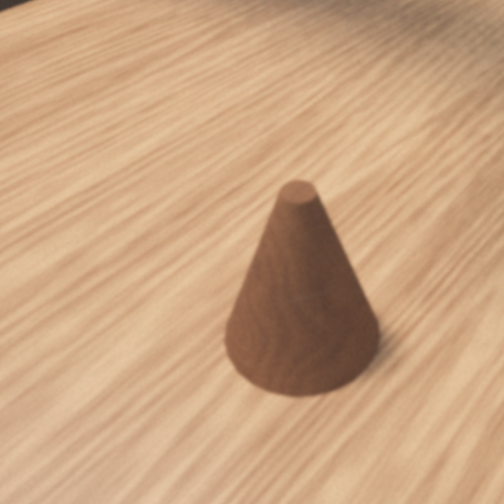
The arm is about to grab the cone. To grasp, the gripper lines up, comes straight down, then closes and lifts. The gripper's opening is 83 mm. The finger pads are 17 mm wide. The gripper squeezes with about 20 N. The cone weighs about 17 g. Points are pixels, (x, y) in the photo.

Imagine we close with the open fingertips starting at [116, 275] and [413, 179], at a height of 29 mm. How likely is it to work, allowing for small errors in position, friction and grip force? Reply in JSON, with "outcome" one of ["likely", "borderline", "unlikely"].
{"outcome": "borderline"}
